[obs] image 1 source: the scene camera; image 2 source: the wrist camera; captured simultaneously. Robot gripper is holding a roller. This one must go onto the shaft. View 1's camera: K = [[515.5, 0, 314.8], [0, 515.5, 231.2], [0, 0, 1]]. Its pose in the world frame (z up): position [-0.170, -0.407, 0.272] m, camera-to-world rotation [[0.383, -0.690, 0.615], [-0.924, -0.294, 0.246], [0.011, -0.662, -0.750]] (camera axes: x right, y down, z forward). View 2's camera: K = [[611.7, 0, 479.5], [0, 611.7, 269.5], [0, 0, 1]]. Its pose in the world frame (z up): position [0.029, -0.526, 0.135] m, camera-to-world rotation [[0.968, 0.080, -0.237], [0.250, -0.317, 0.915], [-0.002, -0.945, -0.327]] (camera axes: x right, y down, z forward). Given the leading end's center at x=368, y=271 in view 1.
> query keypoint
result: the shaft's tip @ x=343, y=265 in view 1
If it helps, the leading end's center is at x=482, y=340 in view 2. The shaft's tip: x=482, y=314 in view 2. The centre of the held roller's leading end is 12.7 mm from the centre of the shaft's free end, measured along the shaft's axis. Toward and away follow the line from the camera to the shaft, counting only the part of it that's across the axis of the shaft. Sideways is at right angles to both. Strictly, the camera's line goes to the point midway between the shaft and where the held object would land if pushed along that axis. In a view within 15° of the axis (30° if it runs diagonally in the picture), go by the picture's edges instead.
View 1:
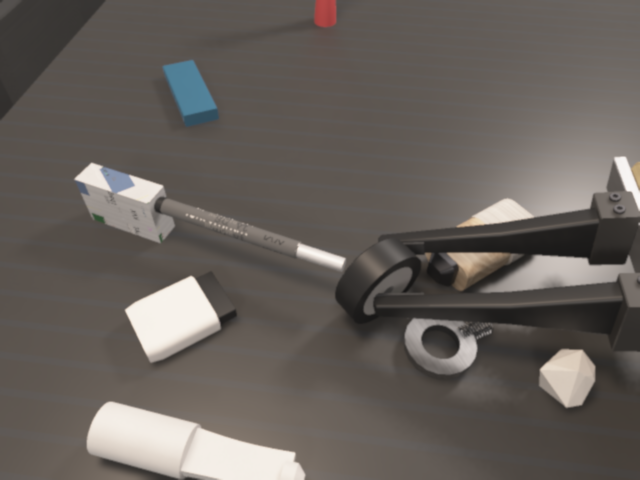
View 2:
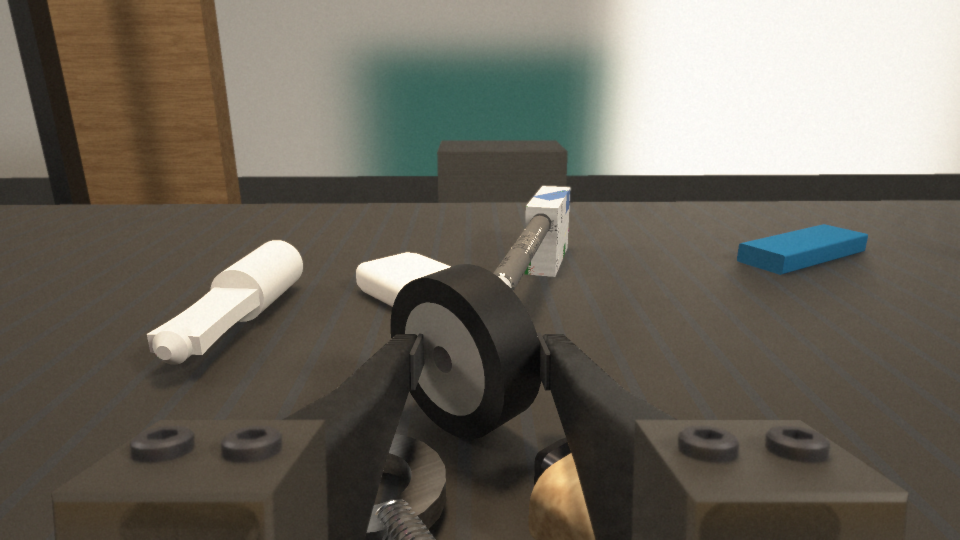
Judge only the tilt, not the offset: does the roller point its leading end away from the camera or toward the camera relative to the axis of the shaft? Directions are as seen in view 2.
Toward
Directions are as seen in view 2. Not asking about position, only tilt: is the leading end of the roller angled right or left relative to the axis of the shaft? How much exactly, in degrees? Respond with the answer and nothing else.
Right, 25.7 deg
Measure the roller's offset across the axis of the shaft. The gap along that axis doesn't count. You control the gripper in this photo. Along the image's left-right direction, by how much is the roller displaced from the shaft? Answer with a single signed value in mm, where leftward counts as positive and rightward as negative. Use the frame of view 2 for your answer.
-3.9 mm
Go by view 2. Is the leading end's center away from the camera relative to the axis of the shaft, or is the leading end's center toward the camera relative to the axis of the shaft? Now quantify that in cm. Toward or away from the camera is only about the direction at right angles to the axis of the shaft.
Away, 0.06 cm
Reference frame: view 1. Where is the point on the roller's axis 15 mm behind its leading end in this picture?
x=387, y=291
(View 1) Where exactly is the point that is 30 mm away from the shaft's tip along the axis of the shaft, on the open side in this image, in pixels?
x=399, y=283
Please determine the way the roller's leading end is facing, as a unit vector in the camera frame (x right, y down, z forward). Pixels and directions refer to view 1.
[-0.60, -0.62, 0.50]
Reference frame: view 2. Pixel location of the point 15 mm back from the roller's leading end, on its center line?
x=442, y=359
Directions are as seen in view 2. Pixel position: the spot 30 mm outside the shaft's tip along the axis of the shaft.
x=453, y=359
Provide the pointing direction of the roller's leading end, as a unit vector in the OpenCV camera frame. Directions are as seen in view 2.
[0.71, -0.26, 0.66]
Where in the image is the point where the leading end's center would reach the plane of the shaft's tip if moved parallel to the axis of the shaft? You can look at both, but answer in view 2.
x=492, y=322
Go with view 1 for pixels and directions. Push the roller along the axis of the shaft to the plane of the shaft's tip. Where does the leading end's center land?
x=345, y=263
